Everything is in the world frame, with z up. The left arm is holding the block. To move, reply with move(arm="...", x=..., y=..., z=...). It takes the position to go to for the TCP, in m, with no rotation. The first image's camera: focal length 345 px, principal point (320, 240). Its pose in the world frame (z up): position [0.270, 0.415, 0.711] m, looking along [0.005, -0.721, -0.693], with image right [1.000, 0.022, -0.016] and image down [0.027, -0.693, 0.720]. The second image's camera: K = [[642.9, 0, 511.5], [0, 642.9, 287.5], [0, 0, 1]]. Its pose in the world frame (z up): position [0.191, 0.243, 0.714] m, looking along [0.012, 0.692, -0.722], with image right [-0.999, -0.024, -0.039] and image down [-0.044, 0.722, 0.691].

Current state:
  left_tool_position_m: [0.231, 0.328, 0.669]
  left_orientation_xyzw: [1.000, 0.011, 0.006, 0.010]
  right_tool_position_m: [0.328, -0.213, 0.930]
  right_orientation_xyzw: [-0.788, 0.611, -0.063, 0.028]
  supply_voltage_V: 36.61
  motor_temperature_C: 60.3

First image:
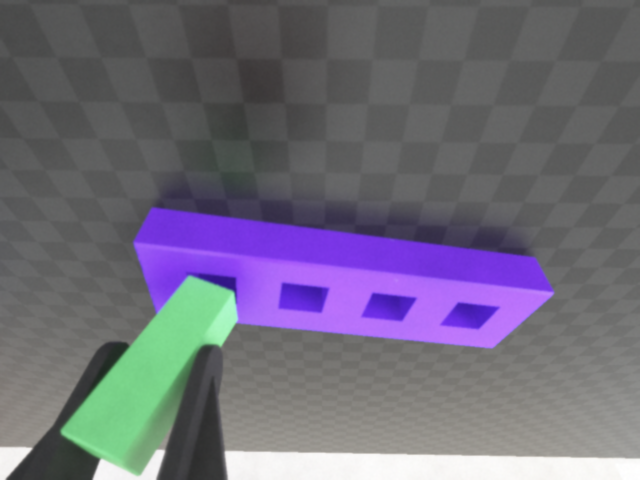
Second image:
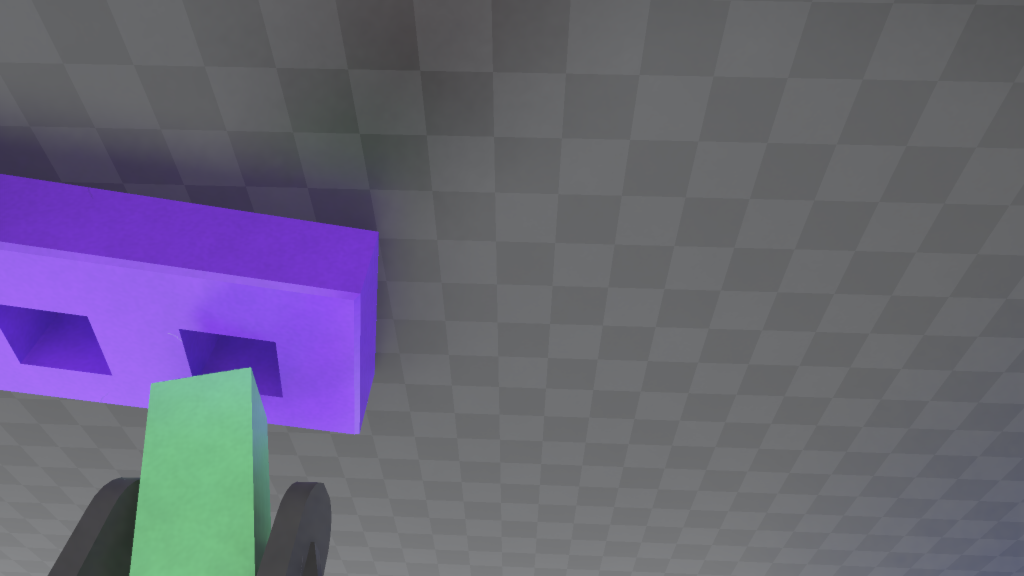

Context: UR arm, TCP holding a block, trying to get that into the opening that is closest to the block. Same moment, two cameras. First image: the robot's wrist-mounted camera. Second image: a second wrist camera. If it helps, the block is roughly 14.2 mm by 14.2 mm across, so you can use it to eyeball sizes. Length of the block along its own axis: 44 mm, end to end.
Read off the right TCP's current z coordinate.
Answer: 0.930
